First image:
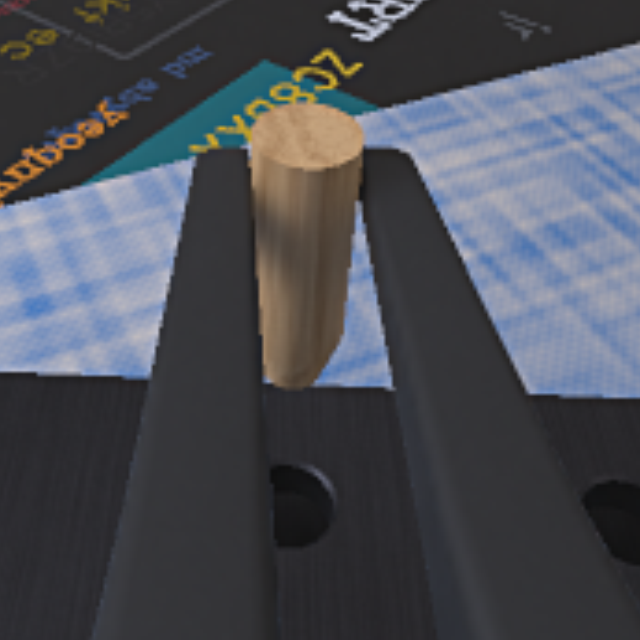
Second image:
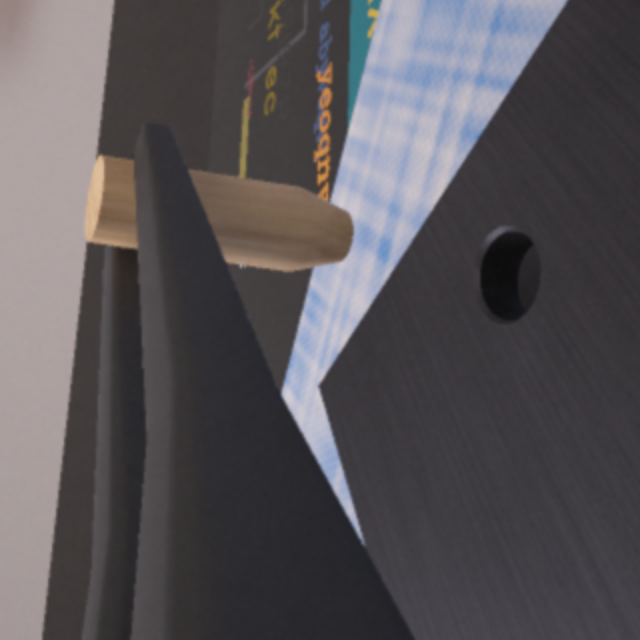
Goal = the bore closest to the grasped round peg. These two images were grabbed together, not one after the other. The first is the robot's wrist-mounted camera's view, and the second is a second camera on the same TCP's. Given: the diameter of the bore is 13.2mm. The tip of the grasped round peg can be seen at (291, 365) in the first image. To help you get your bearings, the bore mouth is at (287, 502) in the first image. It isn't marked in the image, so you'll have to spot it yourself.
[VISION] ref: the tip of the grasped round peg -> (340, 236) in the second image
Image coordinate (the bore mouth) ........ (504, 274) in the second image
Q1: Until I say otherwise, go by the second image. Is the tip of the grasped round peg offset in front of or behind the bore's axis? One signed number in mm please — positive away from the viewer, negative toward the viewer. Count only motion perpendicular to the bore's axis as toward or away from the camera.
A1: 3.0
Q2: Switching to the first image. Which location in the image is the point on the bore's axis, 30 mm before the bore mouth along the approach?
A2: (298, 357)
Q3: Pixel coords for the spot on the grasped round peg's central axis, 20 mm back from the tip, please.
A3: (299, 251)
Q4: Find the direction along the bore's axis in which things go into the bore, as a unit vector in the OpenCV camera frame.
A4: [0.00, 0.82, 0.57]
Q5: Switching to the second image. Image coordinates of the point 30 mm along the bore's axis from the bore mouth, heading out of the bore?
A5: (311, 245)
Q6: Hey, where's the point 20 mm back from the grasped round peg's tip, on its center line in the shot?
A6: (210, 216)
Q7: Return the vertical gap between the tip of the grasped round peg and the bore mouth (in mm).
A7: 24.4
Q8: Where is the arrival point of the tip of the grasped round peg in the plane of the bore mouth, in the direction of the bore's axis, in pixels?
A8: (492, 259)
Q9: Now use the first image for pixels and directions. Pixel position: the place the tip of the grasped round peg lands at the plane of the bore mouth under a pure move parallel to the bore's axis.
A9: (283, 480)
